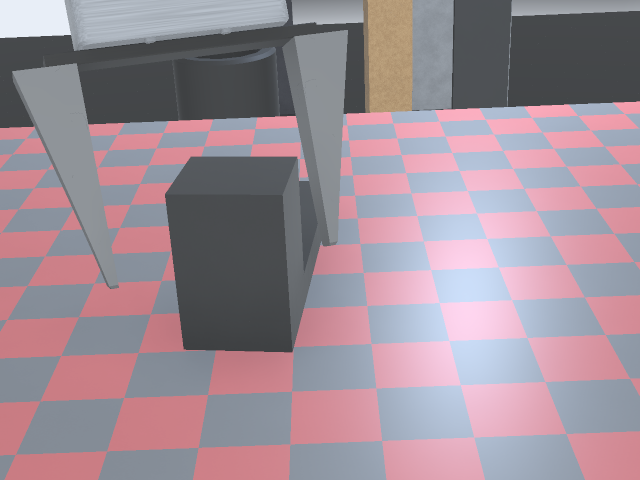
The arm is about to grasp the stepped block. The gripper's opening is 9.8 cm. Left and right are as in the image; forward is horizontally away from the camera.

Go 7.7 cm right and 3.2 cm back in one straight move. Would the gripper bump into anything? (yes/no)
yes
